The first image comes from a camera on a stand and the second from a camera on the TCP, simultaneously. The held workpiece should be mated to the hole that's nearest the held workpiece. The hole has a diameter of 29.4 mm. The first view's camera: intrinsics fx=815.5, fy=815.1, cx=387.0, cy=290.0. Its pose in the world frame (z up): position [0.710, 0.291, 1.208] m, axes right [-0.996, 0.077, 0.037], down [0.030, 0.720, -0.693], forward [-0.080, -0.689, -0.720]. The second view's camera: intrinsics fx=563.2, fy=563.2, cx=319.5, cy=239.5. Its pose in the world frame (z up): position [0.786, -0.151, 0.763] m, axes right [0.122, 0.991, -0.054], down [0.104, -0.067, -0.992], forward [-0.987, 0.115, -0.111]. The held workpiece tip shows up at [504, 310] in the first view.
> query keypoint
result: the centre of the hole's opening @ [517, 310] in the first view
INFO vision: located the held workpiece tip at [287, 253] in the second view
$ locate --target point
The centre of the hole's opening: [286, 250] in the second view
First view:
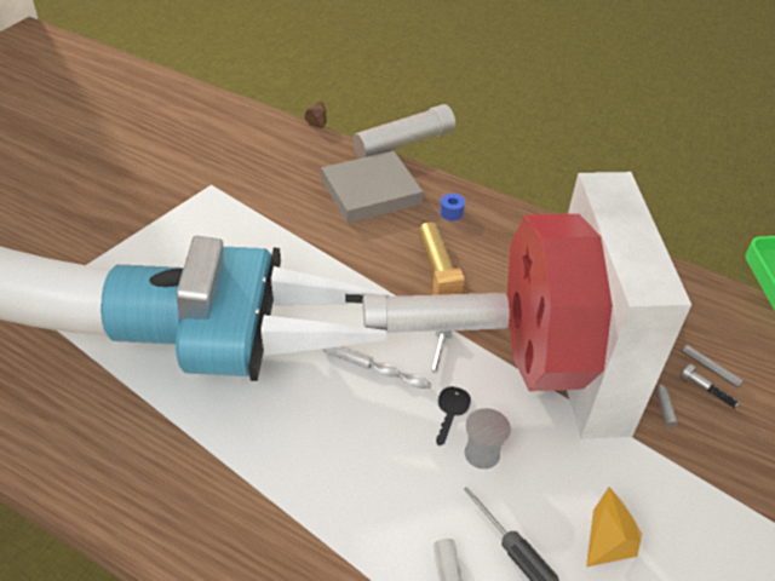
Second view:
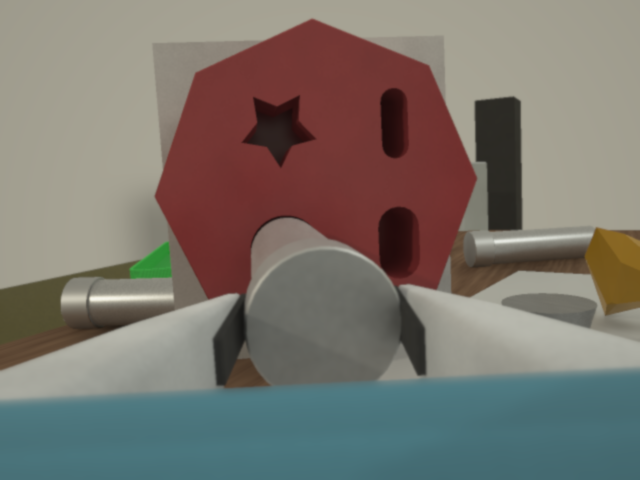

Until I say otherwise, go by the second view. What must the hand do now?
It's lined up and straight, so slide it straight in.
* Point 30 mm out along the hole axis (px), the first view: [480, 311]
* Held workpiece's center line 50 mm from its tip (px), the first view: [442, 312]
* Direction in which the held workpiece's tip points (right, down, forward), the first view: [1.00, -0.03, 0.08]
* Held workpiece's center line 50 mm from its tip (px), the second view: [298, 274]
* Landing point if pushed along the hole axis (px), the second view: [285, 250]
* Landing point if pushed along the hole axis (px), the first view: [517, 310]
